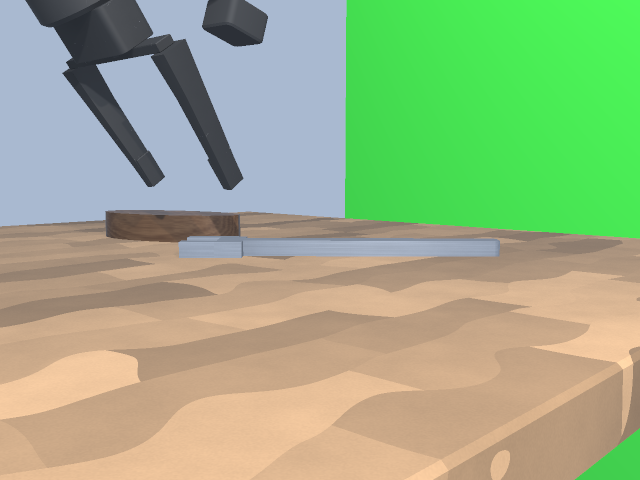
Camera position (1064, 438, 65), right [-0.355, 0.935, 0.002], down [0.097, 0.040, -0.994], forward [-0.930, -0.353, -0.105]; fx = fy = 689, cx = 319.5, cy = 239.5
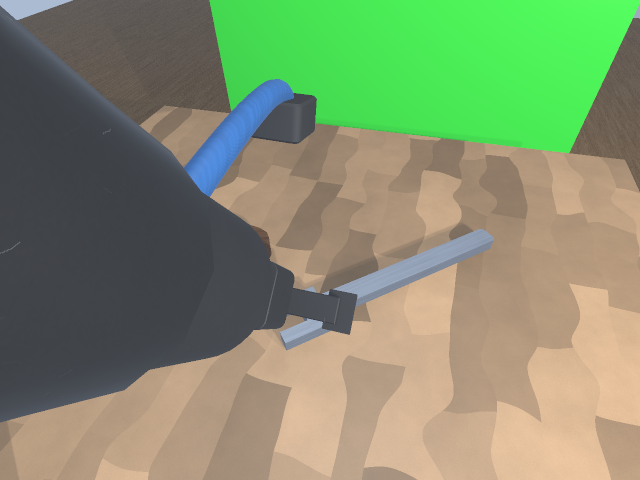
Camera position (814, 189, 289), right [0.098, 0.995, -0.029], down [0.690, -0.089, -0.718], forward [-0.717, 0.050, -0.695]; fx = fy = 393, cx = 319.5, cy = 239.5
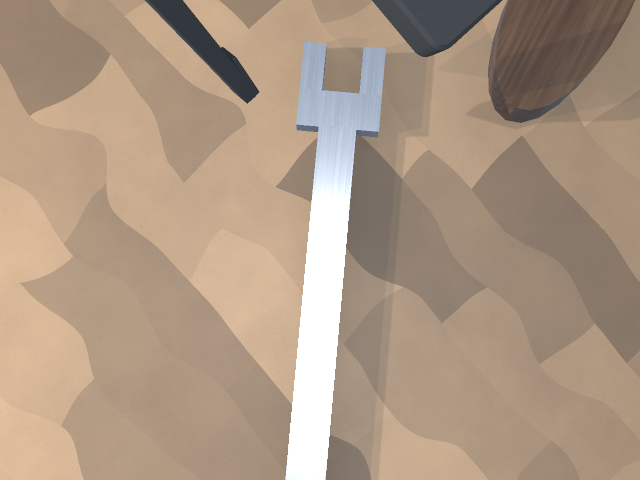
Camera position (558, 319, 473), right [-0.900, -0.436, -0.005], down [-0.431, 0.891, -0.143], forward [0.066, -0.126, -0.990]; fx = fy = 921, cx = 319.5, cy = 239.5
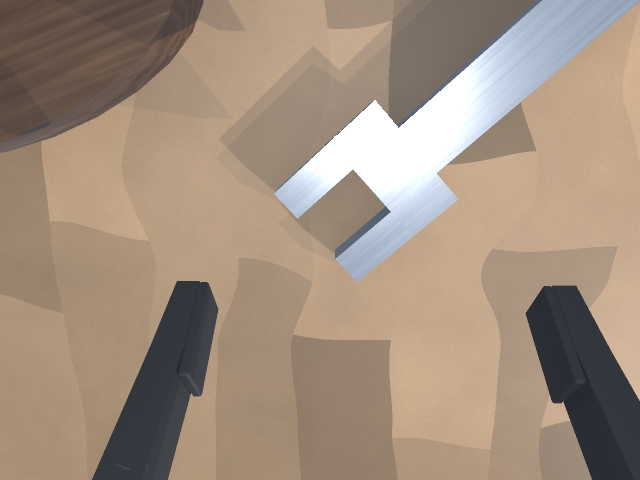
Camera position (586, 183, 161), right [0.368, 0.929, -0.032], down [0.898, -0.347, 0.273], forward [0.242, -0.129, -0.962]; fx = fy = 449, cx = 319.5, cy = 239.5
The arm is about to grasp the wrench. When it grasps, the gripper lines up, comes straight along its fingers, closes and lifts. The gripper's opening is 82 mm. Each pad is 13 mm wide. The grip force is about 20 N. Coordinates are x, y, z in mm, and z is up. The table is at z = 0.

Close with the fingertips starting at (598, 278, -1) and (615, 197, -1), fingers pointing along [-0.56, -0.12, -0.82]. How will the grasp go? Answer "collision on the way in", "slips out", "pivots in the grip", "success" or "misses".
collision on the way in
